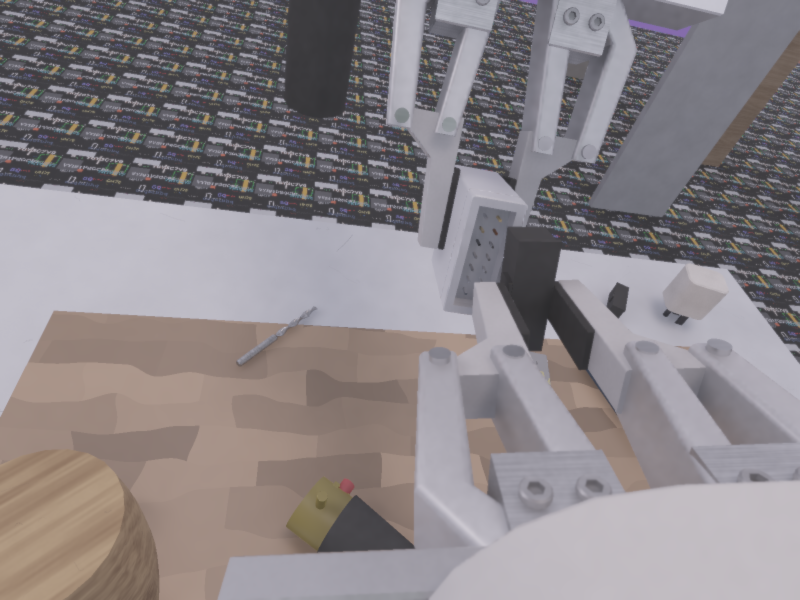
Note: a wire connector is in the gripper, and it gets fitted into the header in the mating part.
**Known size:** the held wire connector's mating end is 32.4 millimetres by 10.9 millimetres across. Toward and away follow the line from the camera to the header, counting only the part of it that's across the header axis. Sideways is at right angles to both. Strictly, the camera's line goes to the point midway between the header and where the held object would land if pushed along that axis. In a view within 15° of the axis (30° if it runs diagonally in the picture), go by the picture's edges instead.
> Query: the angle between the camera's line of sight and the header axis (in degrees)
25

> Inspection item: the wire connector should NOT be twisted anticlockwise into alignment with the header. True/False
True

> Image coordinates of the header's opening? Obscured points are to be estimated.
[483, 260]

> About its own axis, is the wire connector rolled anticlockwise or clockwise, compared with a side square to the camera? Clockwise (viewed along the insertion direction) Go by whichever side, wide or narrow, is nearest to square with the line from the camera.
clockwise

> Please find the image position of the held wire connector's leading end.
[518, 277]

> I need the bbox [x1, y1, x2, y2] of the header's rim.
[453, 205, 516, 310]

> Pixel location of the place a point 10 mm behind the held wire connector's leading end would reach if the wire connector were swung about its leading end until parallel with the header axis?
[526, 292]

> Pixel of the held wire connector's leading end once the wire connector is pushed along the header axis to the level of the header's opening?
[515, 273]

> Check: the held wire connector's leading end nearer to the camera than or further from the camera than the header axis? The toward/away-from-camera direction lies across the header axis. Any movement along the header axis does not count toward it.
further

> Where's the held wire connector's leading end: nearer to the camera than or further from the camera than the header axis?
further

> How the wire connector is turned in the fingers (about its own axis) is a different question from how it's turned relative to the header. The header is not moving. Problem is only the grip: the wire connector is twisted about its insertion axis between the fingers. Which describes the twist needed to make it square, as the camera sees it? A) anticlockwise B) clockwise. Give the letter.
A

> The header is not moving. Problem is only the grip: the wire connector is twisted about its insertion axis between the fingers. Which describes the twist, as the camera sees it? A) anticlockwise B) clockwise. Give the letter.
B

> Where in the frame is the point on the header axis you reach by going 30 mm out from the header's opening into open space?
[505, 307]

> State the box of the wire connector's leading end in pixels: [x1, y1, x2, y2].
[494, 226, 544, 324]
